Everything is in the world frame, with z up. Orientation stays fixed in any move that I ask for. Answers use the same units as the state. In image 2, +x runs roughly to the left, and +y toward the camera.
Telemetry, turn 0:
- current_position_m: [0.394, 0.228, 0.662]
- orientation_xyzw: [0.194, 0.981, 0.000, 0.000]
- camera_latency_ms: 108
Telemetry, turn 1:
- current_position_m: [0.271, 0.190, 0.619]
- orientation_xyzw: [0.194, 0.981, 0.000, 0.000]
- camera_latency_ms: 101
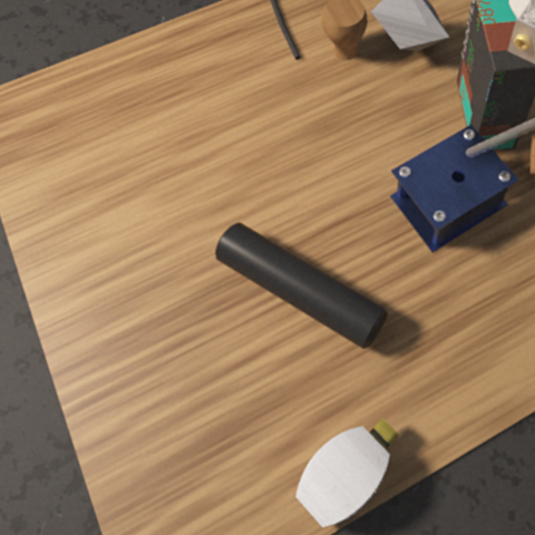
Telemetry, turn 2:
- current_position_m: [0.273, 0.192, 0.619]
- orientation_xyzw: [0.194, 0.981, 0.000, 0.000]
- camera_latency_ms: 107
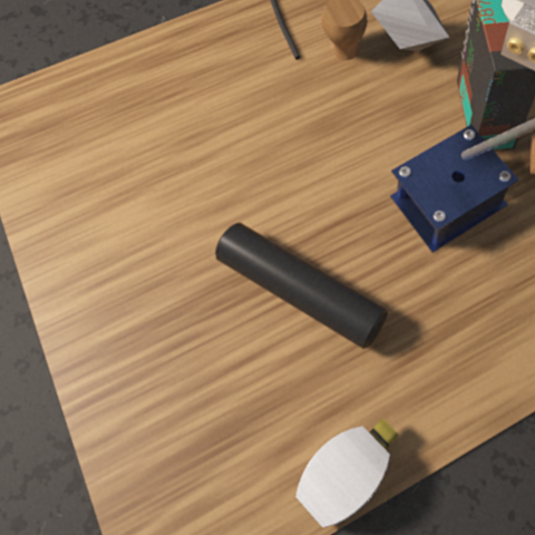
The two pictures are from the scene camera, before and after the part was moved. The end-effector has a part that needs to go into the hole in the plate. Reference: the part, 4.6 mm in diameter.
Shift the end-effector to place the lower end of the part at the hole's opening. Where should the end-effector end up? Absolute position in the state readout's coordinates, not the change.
[0.274, 0.194, 0.600]
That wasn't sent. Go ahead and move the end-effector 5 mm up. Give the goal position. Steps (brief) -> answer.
Now at [0.273, 0.192, 0.619]
Move by [0.000, 0.000, 0.005]
x: 0.273 + 0.000 = 0.273
y: 0.192 + 0.000 = 0.192
z: 0.619 + 0.005 = 0.624
=> [0.273, 0.192, 0.624]
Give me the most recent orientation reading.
[0.194, 0.981, 0.000, 0.000]
